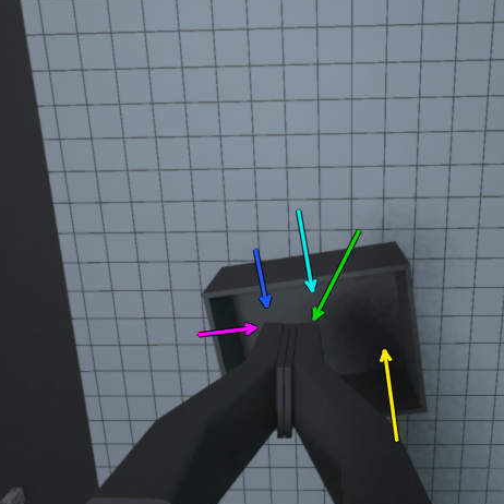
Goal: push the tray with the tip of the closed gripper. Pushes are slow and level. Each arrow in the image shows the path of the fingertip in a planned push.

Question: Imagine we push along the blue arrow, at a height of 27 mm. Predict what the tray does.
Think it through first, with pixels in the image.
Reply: The push goes from (255, 250) to (266, 305).
In the image, it goes mostly down.
The center of mass is at (318, 330).
The push's line passes left of the center of mass.
Pushing down, left of the center of mass, turns it counterclockwise.
Answer: It slides, and turns counterclockwise by about 15° (seen from above).
